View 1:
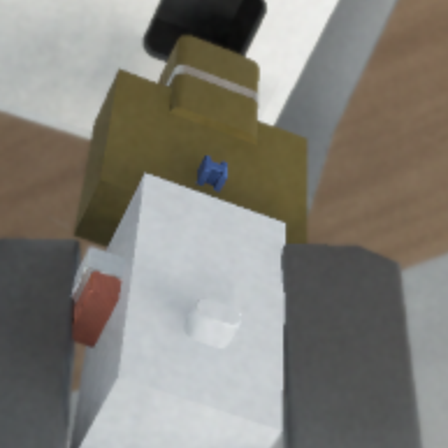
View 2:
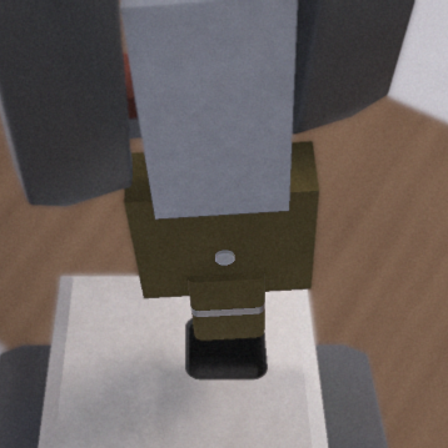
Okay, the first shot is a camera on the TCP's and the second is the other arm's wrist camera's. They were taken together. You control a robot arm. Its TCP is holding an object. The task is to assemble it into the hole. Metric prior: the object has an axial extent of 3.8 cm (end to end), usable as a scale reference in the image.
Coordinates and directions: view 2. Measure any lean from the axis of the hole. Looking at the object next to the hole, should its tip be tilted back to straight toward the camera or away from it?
Its tip should be tilted back toward the camera.

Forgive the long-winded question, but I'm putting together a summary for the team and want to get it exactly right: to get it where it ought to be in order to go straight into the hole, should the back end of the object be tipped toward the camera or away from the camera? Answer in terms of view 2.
Away

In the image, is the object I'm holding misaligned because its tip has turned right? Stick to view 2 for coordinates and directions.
Yes

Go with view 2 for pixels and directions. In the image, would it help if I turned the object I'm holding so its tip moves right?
No

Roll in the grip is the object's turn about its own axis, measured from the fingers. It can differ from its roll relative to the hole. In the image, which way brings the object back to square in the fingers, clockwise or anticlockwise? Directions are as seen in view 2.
anticlockwise

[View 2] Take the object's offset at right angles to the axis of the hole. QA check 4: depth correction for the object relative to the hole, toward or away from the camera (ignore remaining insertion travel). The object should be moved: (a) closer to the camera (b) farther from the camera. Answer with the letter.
b

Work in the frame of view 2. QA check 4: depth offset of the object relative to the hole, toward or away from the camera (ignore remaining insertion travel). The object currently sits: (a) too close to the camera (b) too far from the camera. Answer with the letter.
a

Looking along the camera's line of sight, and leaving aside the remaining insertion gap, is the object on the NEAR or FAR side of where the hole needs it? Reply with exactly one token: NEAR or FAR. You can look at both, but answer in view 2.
NEAR
